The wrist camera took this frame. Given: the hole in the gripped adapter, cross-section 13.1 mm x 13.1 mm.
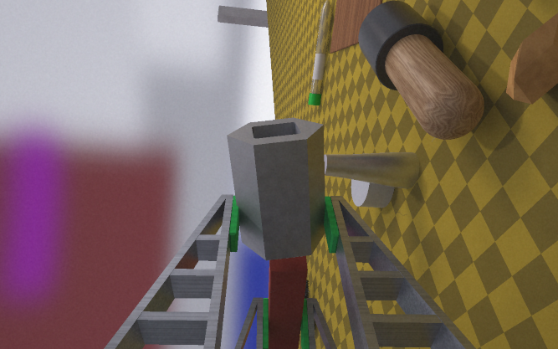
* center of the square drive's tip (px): (288, 258)

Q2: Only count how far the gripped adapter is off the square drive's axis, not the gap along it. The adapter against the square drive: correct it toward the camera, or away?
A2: away

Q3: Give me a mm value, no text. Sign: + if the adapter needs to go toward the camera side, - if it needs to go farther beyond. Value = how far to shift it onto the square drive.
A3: -0.8

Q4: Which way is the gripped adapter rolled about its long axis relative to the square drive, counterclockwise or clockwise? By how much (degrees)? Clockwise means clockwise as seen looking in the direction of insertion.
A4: counterclockwise, 5°

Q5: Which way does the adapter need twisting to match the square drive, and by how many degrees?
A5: Clockwise, 5°
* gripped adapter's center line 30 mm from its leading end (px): (277, 150)

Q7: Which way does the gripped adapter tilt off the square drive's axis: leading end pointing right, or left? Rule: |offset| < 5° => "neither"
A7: right
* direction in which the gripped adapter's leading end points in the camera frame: [0.09, 0.88, 0.46]

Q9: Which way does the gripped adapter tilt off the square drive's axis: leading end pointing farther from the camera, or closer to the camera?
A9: closer
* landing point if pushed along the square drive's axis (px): (282, 259)
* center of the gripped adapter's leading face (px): (283, 238)
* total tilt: 12°
